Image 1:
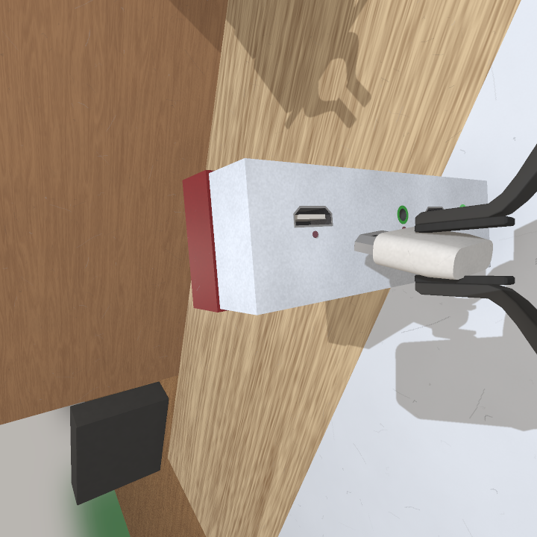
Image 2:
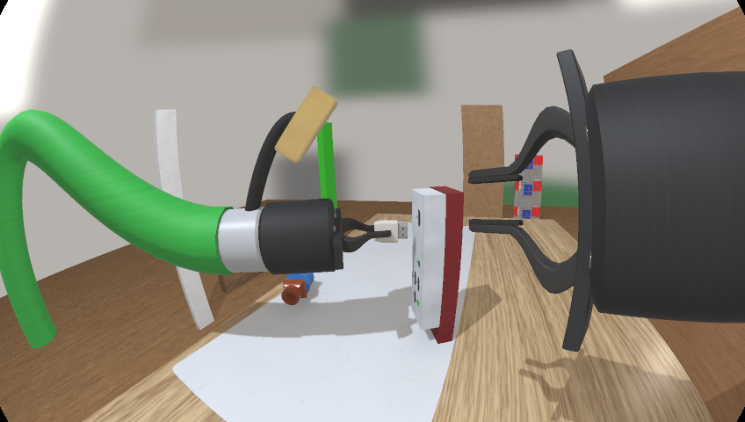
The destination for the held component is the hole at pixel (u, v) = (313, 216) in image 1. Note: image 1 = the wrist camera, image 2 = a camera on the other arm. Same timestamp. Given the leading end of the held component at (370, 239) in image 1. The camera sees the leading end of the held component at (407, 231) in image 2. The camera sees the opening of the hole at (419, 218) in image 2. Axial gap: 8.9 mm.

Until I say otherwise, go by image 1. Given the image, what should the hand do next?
Swing the held component's rear end 12.0 degrees up in the image, pivoting on its leading end. Turn it 5.1 degrees clockwise, as seen from its rear end. Move the held component 8.6 mm up in the image and 13.4 mm towards the camera. Then push it straight in.
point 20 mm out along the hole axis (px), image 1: (369, 207)
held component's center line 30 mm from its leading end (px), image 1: (471, 258)
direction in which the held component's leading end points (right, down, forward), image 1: [-0.58, -0.21, 0.78]
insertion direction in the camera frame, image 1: [-0.60, 0.00, 0.80]
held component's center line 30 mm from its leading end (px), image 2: (375, 231)
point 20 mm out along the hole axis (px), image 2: (397, 219)
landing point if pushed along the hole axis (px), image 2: (416, 230)
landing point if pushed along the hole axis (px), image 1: (347, 241)

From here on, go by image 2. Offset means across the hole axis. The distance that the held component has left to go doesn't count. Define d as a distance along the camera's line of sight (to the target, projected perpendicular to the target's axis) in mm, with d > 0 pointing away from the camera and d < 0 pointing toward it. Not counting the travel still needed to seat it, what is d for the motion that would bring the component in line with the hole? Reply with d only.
-11.7

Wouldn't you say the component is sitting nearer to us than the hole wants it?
No
